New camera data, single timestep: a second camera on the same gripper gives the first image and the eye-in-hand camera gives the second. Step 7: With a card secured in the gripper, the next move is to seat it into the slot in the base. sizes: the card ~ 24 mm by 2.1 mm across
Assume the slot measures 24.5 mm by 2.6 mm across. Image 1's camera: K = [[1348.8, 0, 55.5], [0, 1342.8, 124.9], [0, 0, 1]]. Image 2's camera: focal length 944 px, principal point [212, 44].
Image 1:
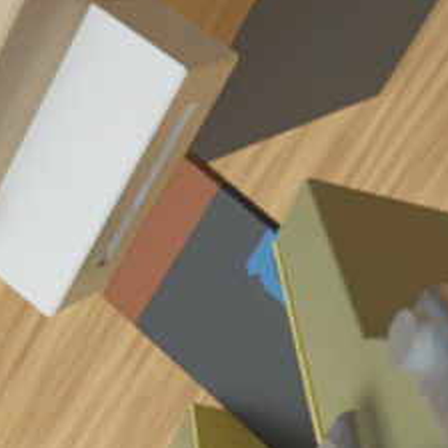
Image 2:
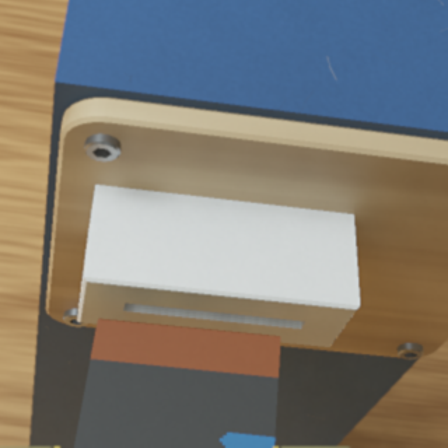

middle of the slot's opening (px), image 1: [145, 188]
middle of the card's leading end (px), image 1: [145, 226]
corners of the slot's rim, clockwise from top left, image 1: [186, 106], [196, 103], [106, 264], [95, 269]
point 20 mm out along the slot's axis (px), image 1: [279, 289]
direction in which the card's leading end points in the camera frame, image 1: [-0.71, -0.62, 0.34]
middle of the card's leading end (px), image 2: [189, 329]
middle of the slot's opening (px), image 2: [214, 316]
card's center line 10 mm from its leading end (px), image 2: [179, 406]
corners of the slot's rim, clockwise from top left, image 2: [125, 303], [305, 321], [300, 328], [123, 310]
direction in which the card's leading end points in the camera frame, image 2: [0.10, -0.77, 0.63]
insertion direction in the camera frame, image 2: [0.03, -0.78, 0.63]
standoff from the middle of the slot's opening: 2.6 mm
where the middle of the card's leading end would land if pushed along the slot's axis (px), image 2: [190, 310]
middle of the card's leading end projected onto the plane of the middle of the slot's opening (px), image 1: [128, 213]
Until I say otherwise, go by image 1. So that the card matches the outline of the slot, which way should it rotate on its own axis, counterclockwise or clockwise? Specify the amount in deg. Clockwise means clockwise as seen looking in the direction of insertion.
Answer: clockwise, 10°
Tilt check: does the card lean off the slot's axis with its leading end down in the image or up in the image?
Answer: up
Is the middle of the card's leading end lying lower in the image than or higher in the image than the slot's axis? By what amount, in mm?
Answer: lower, 3.6 mm
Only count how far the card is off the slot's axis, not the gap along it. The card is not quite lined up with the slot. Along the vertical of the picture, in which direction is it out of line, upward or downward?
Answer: Downward
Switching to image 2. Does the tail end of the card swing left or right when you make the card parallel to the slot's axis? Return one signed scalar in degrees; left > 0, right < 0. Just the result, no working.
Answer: -4
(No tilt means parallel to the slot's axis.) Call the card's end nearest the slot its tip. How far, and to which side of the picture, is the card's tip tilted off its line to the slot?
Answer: 4° to the right
